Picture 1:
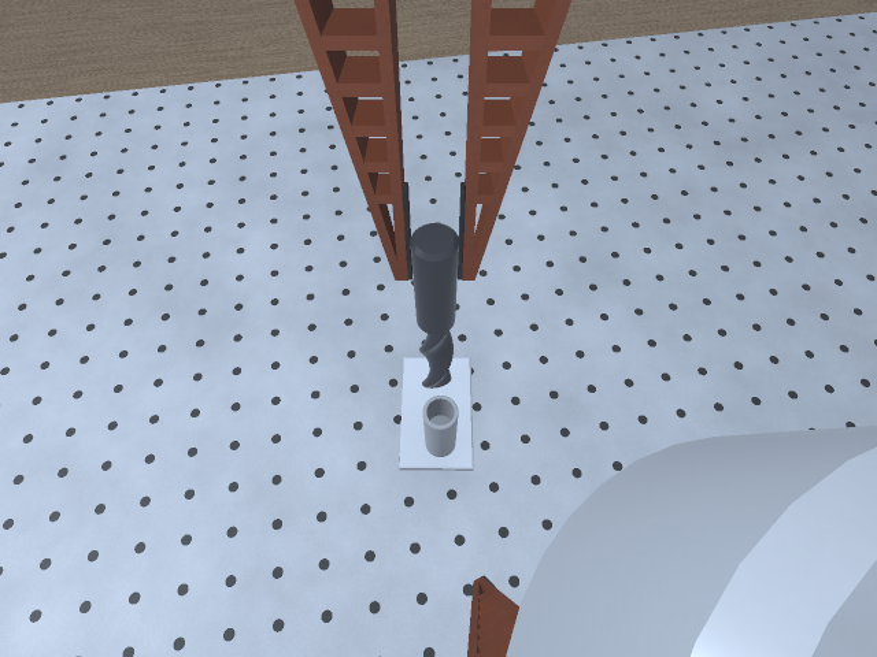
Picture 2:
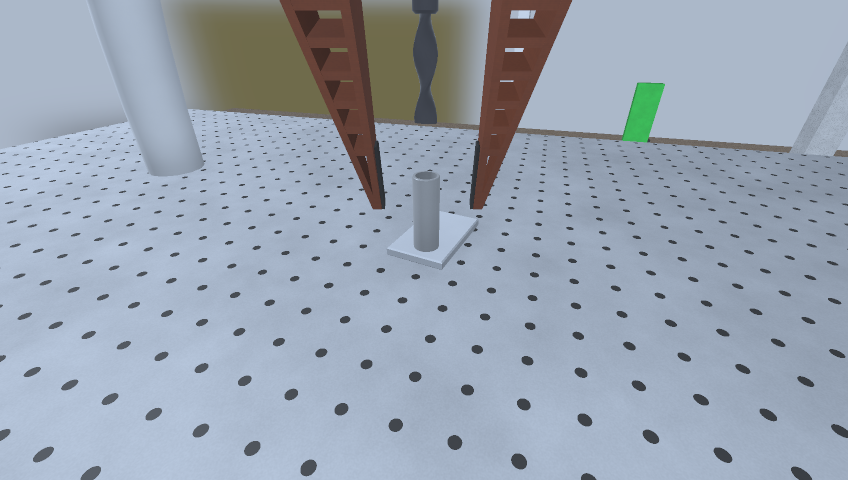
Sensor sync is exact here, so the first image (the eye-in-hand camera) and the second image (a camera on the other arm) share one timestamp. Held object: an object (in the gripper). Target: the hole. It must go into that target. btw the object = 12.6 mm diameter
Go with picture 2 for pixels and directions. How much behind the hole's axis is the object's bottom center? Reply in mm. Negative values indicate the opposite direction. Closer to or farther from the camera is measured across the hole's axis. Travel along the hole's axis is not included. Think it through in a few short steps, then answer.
Picture 2: bottom at (425, 122), hole at (426, 175)
Picture 1: bottom at (436, 381), hole at (440, 411)
Let g be the gap along the axis, d the offset away from picture 2's camera, and s the offset to the right in picture 2
s ≈ -0.2 mm
In picture 2 it looks 28.5 mm out along the axis: 0.94 g + 0.35 d = 28.5
In picture 1 it looks 12.4 mm out along the axis: 0.34 g + 0.84 d + 0.43 s = 12.4
Solving: g = 29.2 mm, d = 3.1 mm
Answer: 3.1
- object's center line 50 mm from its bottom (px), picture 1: (435, 320)
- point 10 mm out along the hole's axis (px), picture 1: (440, 404)
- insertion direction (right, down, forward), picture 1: [0.00, 0.49, 0.87]
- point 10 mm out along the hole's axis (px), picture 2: (426, 158)
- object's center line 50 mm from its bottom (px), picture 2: (425, 15)
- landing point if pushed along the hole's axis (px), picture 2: (425, 173)
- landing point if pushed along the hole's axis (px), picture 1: (437, 406)
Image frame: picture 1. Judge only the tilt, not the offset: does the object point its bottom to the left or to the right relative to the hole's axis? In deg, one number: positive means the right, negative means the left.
0
